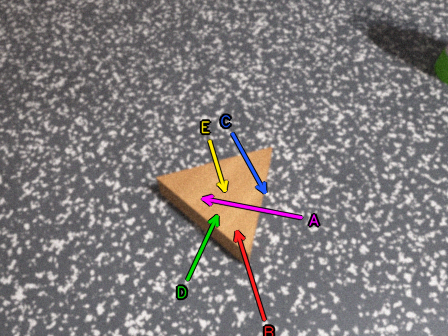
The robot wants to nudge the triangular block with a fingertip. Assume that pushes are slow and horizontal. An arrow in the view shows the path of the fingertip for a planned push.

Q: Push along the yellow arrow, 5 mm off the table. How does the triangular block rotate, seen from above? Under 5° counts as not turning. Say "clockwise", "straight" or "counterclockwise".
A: straight
